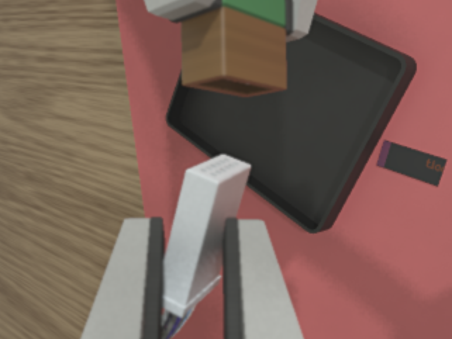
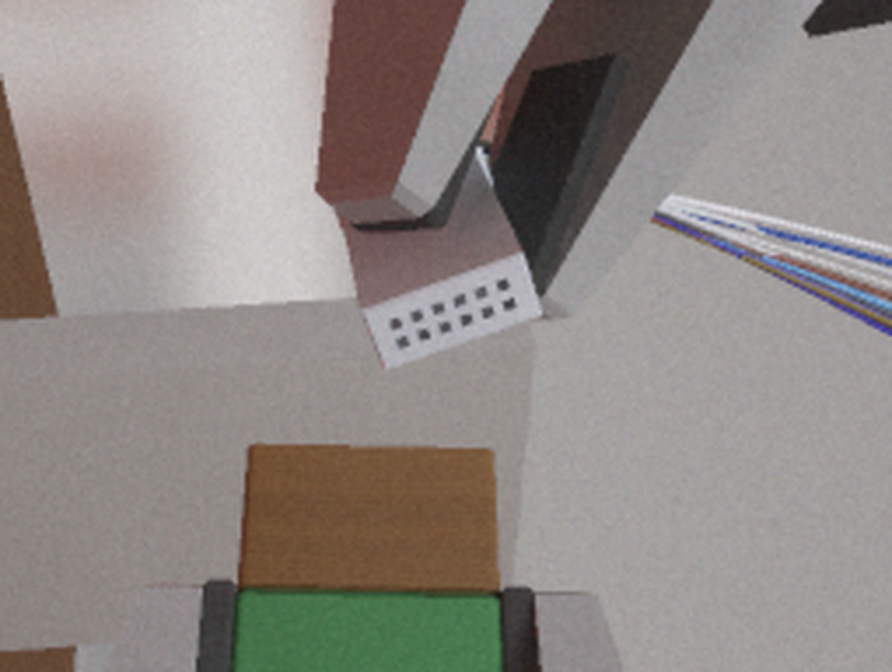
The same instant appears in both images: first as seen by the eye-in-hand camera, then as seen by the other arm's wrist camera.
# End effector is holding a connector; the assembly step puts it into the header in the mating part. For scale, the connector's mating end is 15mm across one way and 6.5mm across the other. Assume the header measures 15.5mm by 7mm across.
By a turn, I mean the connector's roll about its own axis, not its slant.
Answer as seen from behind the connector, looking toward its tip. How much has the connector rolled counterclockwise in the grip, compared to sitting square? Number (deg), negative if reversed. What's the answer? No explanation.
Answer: +28
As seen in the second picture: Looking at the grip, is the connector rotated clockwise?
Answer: yes
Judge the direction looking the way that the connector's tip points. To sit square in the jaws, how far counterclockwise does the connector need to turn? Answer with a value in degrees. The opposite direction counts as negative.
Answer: -28
